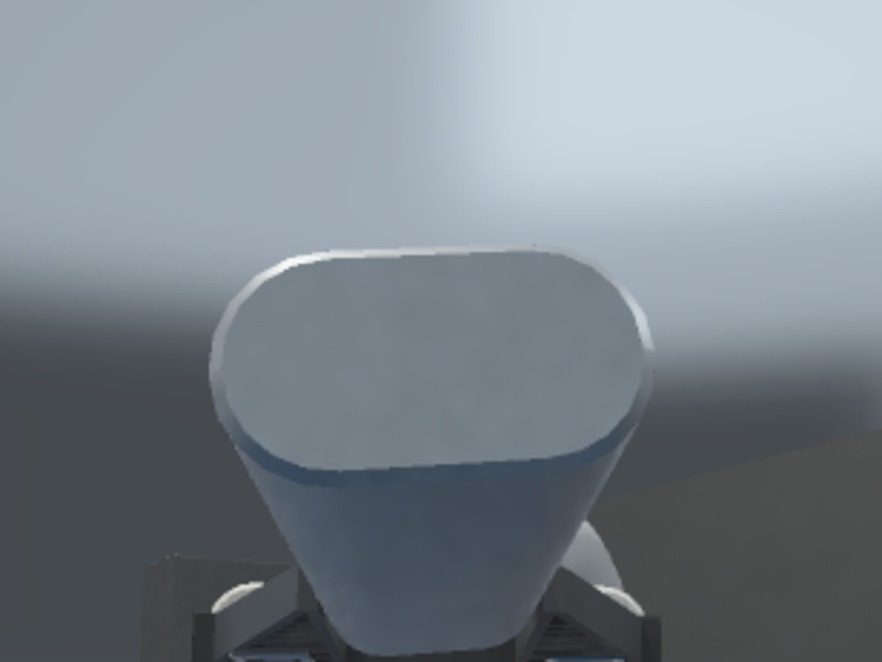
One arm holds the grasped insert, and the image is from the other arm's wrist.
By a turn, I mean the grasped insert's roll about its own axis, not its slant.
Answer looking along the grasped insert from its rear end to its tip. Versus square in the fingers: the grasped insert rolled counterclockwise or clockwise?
Clockwise
